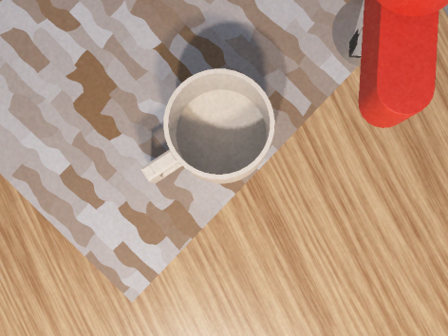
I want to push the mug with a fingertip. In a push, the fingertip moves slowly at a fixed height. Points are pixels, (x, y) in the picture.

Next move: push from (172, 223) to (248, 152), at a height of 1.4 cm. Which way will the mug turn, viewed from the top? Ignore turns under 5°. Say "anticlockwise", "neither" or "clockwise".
anticlockwise
